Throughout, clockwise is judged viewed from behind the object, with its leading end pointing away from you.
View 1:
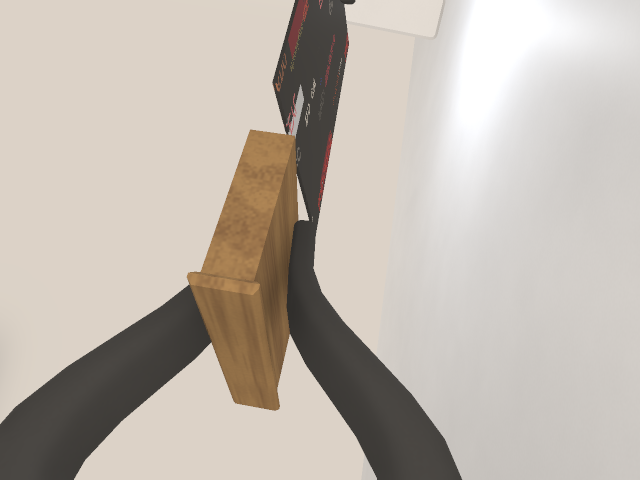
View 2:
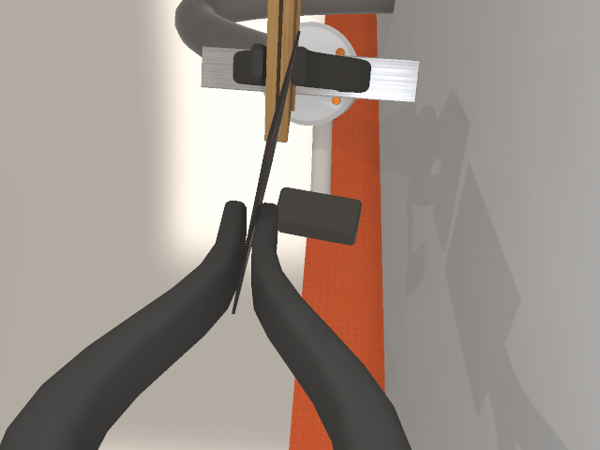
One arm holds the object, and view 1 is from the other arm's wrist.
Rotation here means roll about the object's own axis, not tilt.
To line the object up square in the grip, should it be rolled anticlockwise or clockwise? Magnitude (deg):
8.9° anticlockwise

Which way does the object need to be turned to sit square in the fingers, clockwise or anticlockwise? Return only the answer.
Anticlockwise
